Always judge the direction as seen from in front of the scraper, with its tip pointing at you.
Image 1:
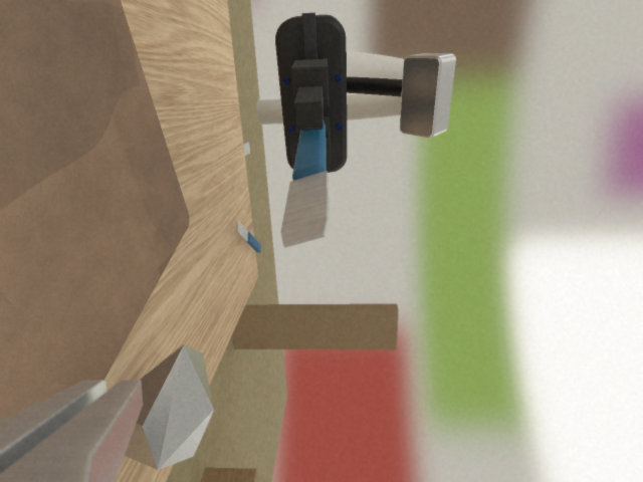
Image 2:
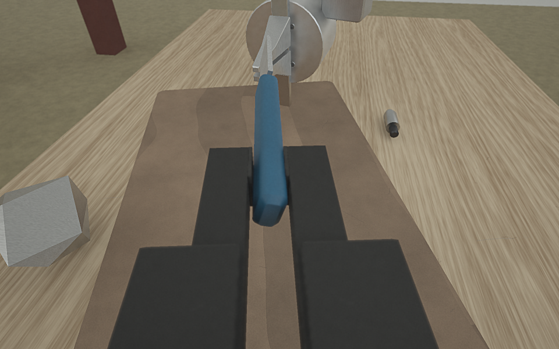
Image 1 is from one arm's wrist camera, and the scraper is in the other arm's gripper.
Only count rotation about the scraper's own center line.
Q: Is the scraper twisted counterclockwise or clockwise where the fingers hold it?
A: Counterclockwise
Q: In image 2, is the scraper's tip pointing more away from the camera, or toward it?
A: Away
